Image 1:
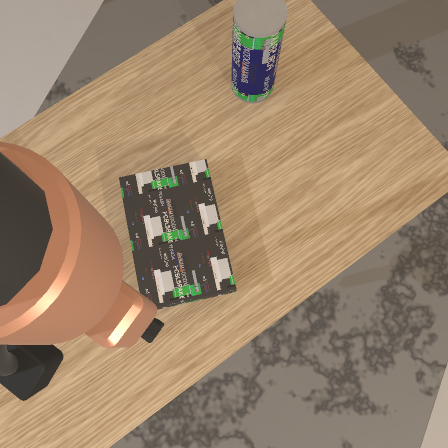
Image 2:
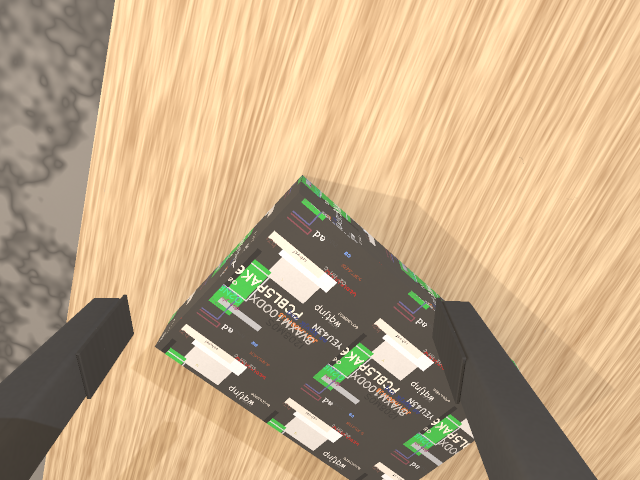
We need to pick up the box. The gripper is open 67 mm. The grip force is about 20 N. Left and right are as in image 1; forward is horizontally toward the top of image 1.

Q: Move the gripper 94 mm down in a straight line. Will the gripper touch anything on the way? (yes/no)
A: no
